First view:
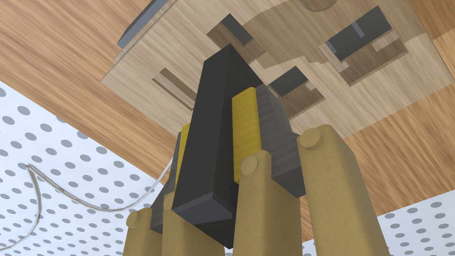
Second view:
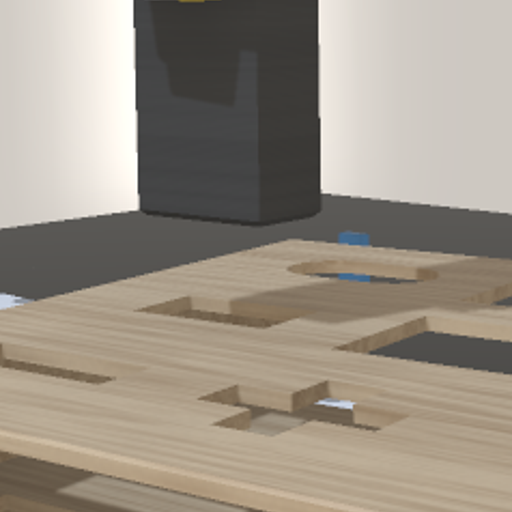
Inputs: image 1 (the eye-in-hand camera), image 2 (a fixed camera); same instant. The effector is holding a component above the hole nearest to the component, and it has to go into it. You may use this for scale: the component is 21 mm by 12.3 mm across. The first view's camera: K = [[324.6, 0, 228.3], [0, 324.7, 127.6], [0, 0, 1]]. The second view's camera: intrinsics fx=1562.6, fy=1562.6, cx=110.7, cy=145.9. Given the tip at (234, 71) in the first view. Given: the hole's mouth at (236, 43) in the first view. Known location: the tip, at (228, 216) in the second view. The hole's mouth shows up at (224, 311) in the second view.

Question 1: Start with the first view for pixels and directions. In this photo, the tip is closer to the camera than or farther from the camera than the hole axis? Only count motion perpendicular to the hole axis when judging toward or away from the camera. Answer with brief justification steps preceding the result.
The first view: tip at (234, 71), hole at (236, 43)
The second view: tip at (228, 216), hole at (224, 311)
Let g be the gap along the axis, d the offset away from the first view's camera, and s the offset to the right in the first view
s ≈ 0.2 mm
In the first view it looks 10.3 mm out along the axis: 0.47 g + 0.88 d = 10.3
In the second view it looks 12.4 mm out along the axis: 0.98 g - 0.2 d + 0.02 s = 12.4
Solving: g = 13.6 mm, d = 4.5 mm
Final answer: farther

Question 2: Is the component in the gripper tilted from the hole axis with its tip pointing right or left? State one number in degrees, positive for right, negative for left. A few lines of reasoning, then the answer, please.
Tip at (234, 71)
50 mm back along its center line: (225, 173)
If it were straight, that would be at (225, 173)
The difference has a component of 0.0 px right
At about 3.75 px/mm, that's 0.0 / 3.75 = 0.0 mm
Its tail end leans asin(0.0 / 50) = 0° that way
Final answer: 0

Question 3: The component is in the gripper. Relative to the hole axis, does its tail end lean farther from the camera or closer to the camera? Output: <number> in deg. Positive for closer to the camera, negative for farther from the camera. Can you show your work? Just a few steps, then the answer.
If it were straight, the component would be seen about 33° from end-on
It's seen about 33° from end-on
Its tail end leans 33 - 33 = 0°
Final answer: 0

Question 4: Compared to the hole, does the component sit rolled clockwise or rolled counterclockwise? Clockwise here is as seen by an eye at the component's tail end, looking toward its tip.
clockwise

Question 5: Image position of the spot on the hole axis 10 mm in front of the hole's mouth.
(235, 55)

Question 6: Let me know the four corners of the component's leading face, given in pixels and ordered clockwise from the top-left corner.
(207, 60), (230, 45), (260, 81), (238, 94)

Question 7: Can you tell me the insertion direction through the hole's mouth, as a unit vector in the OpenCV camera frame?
[0.06, -0.67, 0.74]

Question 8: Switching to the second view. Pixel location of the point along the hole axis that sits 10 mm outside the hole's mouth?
(223, 237)

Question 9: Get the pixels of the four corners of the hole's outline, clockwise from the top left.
(132, 310), (190, 295), (319, 311), (263, 328)

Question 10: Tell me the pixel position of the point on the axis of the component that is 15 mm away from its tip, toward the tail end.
(226, 102)

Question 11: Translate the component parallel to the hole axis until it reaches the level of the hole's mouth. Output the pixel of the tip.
(230, 317)

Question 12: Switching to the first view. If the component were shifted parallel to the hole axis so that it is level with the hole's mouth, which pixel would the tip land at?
(236, 53)

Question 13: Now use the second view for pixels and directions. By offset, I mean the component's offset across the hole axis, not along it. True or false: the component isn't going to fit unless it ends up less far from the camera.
False

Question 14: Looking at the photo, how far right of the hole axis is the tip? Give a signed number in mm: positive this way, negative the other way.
0.8

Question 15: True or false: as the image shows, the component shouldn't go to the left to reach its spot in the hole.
False
